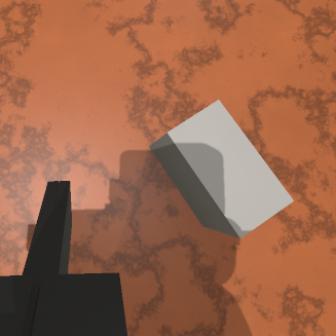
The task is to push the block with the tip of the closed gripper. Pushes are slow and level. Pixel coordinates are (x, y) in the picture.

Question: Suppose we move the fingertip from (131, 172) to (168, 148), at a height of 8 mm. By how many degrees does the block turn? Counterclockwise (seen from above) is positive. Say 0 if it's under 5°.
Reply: -17

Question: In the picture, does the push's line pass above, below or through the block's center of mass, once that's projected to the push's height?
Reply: Above it

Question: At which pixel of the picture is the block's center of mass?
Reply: (209, 169)
